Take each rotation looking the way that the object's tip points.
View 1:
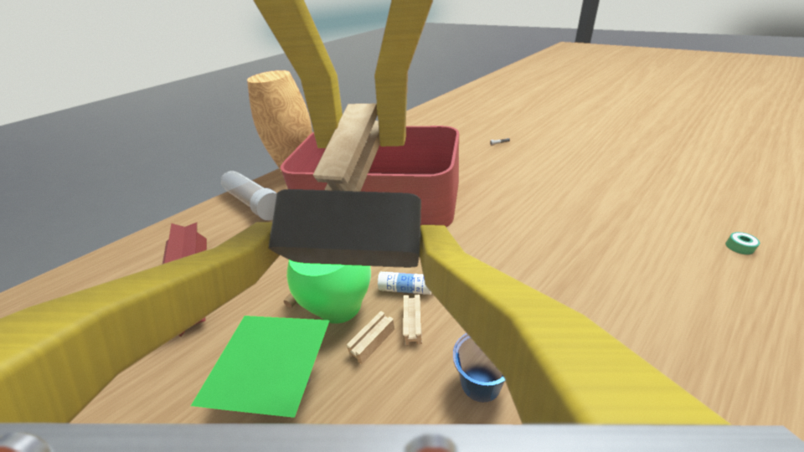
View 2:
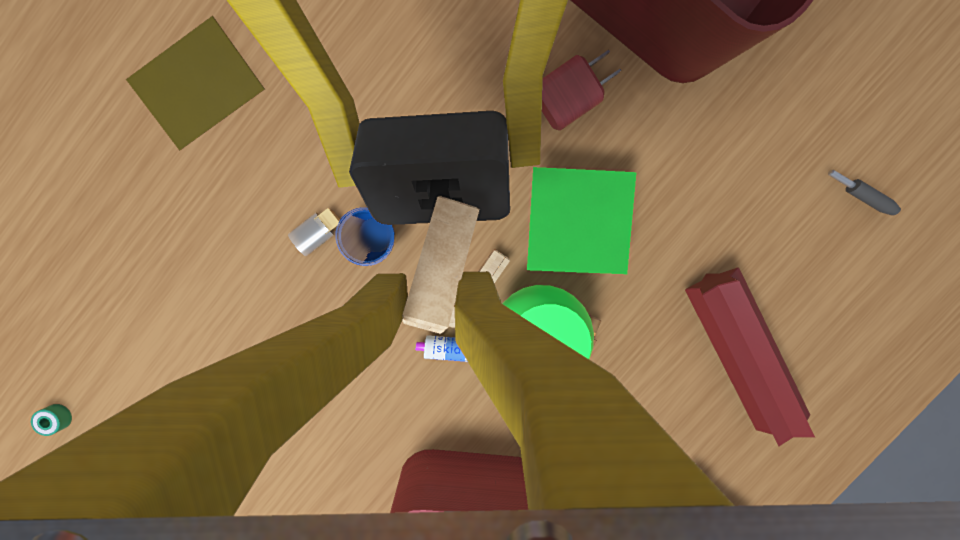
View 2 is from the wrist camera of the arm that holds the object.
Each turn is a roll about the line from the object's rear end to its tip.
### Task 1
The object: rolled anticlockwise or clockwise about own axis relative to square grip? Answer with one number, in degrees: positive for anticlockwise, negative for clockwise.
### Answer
-12
